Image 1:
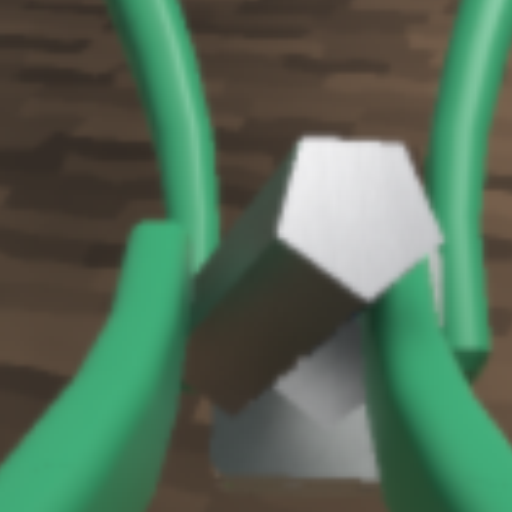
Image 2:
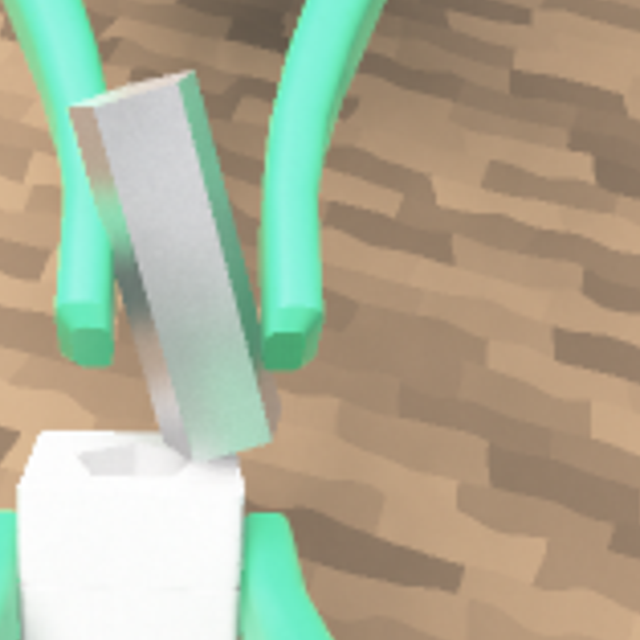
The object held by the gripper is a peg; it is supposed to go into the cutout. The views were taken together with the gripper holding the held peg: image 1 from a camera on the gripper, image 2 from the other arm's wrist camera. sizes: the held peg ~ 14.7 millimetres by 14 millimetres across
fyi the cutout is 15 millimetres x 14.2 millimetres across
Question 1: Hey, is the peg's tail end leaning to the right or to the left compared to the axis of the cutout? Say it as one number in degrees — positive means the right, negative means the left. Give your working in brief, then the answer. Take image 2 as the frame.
Tip at (226, 433)
30 mm back along its center line: (158, 188)
If it were straight, that would be at (233, 175)
The difference has a component of 74.4 px to the left
At about 8.94 px/mm, that's 74.4 / 8.94 = 8.3 mm
Its tail end leans asin(8.3 / 30) = 16° that way, so its tip points to the right
So: -16
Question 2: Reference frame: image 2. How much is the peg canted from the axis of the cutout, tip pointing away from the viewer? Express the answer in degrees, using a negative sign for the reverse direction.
6
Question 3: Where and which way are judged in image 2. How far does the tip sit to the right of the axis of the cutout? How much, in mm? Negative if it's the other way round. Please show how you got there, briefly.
Tip at (226, 433), cutout at (134, 460)
Gap along the axis ≈ 3.6 mm
Pushed straight in, it lands at (225, 463)
Its miss has a component of 91.1 px to the right
Scale that way ≈ 8.45 px/mm
Offset = 91.1 / 8.45 = 10.8 mm
So: 10.8
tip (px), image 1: (228, 344)
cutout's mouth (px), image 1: (328, 355)
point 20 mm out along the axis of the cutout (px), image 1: (337, 318)
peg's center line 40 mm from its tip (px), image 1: (354, 215)
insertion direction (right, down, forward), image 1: [0.00, 0.40, 0.92]
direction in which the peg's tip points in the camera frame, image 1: [-0.28, 0.47, 0.84]
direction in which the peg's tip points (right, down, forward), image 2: [0.27, 0.92, 0.27]
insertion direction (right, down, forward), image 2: [-0.01, 0.98, 0.19]
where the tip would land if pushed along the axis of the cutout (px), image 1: (229, 350)
